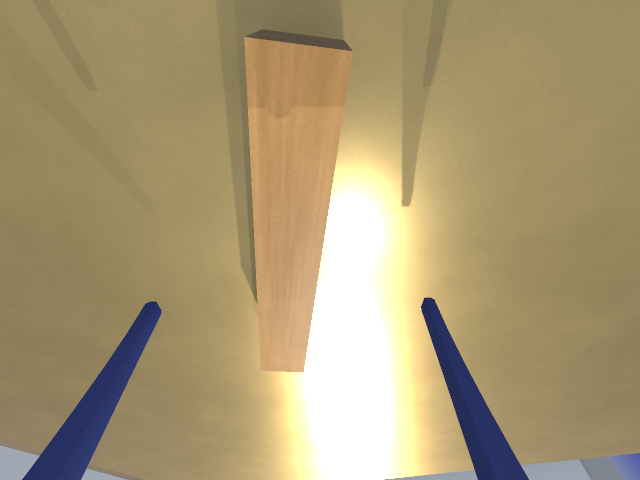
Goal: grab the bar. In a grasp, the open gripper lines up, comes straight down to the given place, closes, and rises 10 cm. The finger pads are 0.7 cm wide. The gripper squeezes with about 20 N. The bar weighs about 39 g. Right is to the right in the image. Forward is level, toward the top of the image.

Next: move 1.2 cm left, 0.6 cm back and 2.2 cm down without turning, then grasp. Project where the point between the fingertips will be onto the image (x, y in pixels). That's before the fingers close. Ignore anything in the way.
(265, 270)

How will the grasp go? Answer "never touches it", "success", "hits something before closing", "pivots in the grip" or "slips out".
success
